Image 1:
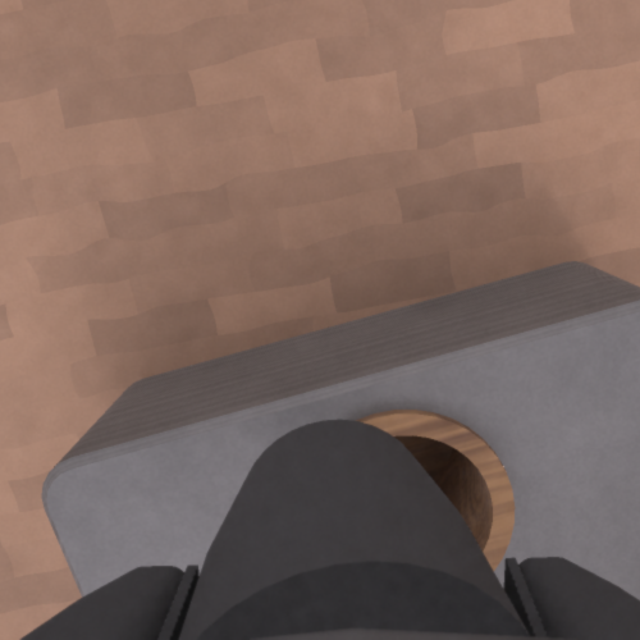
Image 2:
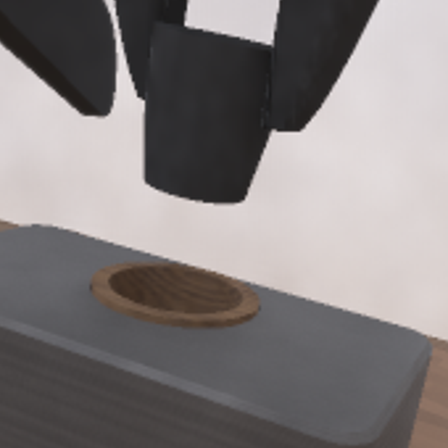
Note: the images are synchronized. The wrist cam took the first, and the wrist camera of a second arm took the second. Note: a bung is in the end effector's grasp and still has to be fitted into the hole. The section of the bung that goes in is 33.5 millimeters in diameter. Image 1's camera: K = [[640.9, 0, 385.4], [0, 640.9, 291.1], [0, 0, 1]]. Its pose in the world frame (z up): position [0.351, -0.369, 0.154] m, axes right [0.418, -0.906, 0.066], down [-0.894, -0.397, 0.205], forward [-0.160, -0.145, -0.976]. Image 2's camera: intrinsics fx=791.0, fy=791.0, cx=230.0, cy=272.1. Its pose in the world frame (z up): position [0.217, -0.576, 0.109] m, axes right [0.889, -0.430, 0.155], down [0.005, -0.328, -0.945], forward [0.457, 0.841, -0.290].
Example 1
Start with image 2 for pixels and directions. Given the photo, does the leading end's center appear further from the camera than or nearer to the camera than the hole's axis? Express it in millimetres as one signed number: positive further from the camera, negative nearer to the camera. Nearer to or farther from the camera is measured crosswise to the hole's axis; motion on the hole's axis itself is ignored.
20
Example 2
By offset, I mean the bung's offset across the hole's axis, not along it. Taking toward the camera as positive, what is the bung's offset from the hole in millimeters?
-20 mm
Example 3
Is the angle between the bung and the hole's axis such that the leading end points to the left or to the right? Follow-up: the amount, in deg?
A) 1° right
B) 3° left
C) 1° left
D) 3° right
B
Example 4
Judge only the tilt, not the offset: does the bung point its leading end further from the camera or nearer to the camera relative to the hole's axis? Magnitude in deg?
2° further
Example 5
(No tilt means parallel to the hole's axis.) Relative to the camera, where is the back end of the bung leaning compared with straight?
Toward the camera
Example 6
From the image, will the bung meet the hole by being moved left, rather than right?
Yes
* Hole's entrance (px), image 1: [403, 519]
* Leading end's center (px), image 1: [334, 506]
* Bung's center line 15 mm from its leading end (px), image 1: [341, 570]
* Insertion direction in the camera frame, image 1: [-0.07, -0.21, 0.98]
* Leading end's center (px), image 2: [194, 187]
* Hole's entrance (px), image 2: [176, 288]
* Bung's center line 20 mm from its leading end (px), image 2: [209, 113]
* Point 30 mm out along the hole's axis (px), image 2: [193, 170]
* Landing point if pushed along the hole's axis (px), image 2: [183, 265]
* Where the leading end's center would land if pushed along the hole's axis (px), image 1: [336, 442]
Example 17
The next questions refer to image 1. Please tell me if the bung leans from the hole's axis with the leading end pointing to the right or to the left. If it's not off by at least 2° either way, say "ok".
Left
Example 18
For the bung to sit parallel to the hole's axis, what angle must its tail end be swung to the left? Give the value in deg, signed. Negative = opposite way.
4
